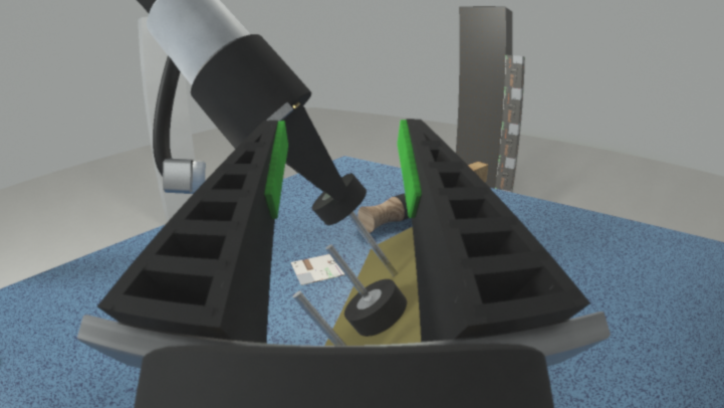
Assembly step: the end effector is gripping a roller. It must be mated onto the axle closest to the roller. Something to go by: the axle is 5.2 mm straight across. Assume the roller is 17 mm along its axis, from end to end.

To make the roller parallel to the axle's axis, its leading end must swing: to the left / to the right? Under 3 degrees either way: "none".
left
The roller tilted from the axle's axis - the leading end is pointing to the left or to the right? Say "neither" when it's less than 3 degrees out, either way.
right
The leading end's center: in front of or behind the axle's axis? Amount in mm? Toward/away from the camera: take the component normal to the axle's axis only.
Unclear from this view: somewhere between 10.0 mm in front and 6.0 mm behind. A closer look or another angle would help.
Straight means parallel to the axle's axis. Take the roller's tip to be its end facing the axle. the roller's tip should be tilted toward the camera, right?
yes
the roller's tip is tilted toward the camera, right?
no
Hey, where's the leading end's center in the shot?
[346, 207]
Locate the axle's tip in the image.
[350, 213]
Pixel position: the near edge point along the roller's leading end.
[351, 213]
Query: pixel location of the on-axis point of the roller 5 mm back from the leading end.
[342, 202]
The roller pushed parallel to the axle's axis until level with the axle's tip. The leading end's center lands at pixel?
[350, 213]
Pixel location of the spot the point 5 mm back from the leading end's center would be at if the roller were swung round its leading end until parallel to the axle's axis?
[342, 201]
